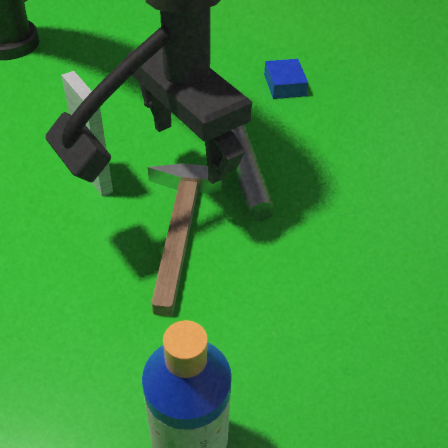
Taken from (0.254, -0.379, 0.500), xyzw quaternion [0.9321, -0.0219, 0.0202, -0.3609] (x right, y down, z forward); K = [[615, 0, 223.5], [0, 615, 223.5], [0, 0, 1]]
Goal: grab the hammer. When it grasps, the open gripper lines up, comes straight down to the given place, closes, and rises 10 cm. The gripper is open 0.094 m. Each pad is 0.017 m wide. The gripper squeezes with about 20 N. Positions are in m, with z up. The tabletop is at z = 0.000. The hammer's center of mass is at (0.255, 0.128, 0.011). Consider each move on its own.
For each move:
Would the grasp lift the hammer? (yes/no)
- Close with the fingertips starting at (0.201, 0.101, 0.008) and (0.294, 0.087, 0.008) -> yes
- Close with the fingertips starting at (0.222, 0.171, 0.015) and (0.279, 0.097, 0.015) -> yes
